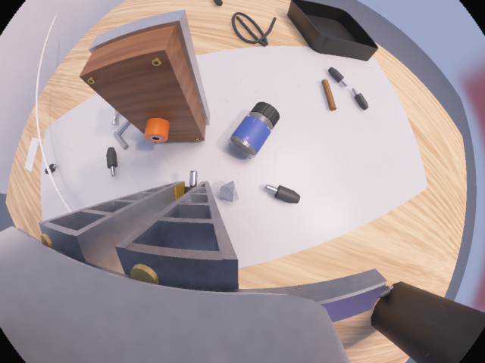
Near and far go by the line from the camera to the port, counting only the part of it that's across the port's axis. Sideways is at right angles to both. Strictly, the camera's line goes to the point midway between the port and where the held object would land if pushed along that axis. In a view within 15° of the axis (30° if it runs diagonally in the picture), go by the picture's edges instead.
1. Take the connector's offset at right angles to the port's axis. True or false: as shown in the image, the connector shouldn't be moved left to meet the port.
False
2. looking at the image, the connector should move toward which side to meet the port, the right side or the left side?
the left side
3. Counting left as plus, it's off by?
-29.2 mm
